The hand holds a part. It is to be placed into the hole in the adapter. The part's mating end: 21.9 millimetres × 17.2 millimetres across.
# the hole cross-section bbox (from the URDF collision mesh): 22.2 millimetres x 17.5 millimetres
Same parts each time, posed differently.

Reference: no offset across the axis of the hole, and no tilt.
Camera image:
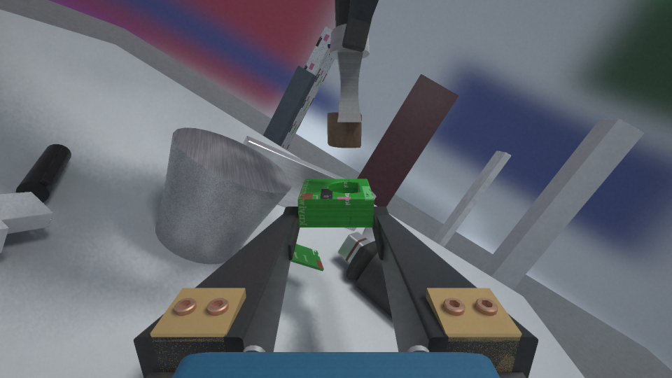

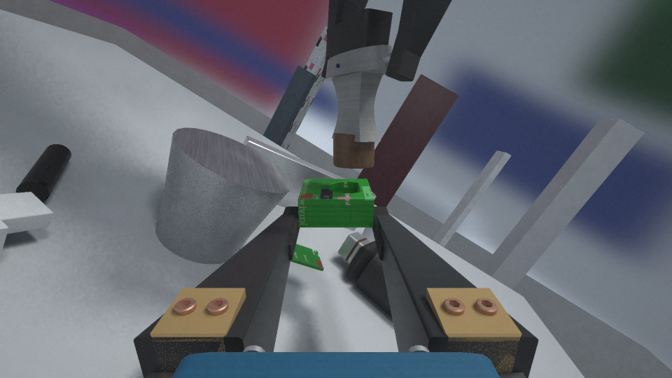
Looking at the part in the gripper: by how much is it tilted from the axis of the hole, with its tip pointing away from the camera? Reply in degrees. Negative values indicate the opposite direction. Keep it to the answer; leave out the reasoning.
-4
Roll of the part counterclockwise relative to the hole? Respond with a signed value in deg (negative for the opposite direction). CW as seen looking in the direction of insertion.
27
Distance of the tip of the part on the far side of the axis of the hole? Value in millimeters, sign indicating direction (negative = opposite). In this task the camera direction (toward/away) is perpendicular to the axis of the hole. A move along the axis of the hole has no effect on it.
-7.1
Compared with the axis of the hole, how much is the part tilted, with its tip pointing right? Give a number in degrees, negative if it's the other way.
0
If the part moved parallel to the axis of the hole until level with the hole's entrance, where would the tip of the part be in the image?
[353, 190]

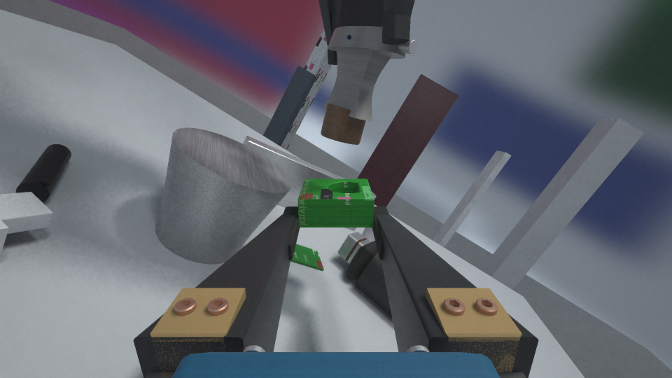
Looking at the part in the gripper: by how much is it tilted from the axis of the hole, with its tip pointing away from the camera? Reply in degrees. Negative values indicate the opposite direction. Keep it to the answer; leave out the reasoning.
-1
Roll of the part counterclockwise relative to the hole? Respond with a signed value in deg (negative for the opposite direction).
35
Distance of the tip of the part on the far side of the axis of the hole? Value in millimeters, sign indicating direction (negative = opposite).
0.7
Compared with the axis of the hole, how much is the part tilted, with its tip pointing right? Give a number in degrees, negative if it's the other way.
-14
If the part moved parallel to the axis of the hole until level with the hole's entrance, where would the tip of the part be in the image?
[340, 186]

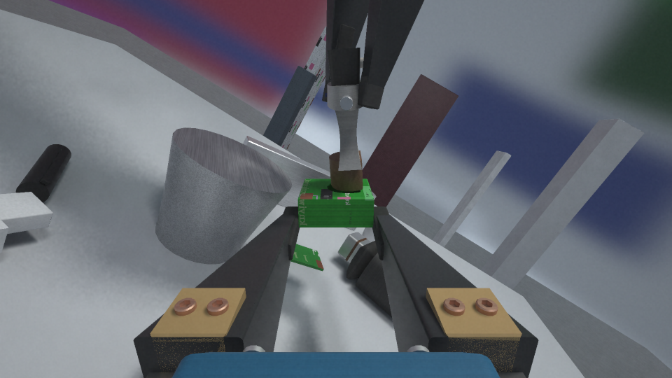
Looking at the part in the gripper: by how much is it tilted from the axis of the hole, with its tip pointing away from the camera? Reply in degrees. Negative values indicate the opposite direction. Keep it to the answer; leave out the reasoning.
5
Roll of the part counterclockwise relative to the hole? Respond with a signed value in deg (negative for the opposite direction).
-2
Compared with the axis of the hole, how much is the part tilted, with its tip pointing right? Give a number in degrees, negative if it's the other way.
4
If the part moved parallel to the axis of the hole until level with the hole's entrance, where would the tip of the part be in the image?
[350, 186]

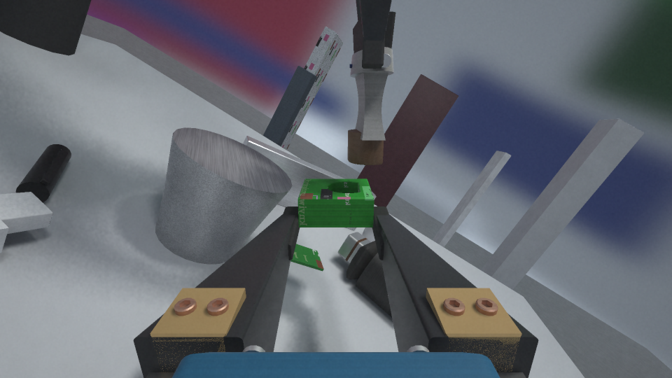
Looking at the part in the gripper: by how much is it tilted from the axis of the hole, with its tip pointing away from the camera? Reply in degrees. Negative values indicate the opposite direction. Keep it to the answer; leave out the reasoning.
-1
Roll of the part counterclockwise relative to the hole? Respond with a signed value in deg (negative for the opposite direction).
4
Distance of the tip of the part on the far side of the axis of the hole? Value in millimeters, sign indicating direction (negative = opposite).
1.1
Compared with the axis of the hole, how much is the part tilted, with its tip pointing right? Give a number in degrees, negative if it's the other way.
0
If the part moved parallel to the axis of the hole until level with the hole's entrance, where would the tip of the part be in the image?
[367, 186]

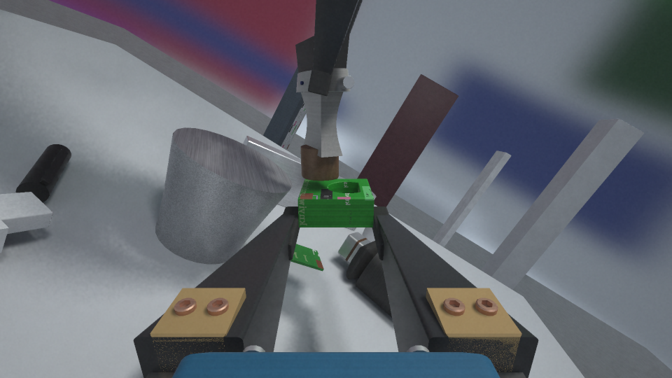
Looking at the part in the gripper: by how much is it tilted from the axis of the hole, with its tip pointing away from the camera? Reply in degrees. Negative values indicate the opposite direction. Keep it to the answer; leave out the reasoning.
-1
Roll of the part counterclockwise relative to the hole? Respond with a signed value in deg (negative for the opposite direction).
24
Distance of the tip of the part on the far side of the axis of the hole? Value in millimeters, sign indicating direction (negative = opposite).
0.0
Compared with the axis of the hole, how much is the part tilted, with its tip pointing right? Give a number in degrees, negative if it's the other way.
0
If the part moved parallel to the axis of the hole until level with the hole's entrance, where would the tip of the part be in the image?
[321, 186]

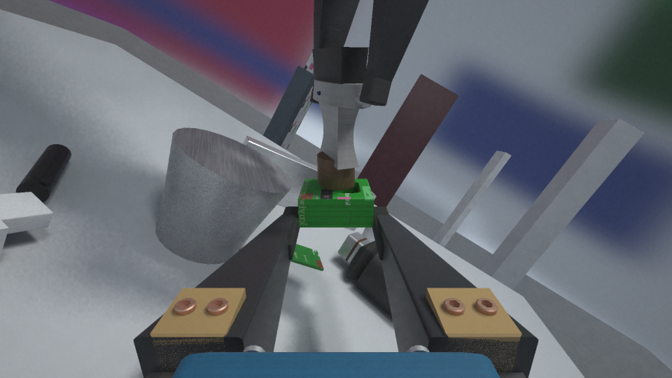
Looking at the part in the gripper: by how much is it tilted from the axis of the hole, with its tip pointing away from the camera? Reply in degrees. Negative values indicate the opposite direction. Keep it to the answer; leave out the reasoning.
5
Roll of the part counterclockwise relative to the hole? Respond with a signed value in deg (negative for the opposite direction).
21
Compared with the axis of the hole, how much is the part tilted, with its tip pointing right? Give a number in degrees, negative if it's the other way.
0
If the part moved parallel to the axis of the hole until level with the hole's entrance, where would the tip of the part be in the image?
[337, 186]
